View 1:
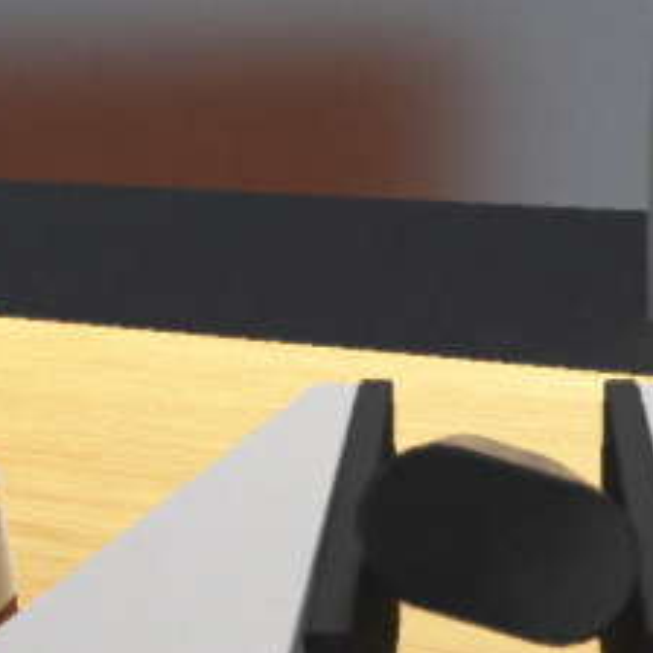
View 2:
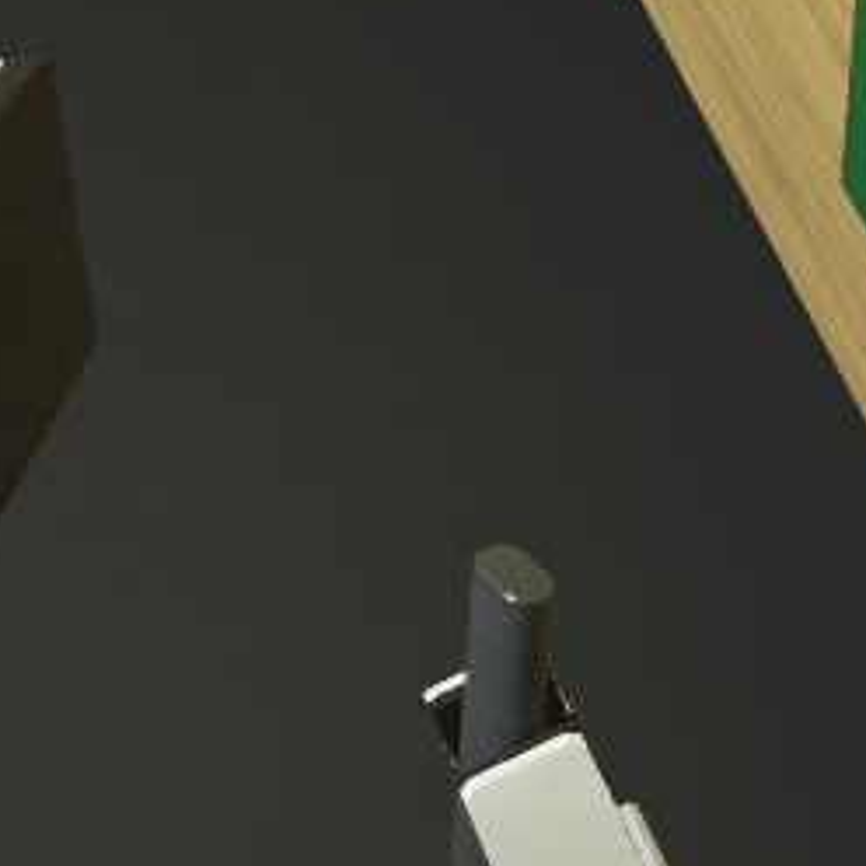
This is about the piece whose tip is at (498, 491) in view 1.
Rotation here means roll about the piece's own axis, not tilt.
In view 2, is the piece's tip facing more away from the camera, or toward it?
Toward
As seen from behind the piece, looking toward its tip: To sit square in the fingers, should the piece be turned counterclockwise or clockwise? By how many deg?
Counterclockwise, 17.0°
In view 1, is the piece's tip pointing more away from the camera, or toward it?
Away
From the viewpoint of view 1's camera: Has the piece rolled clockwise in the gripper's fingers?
Yes
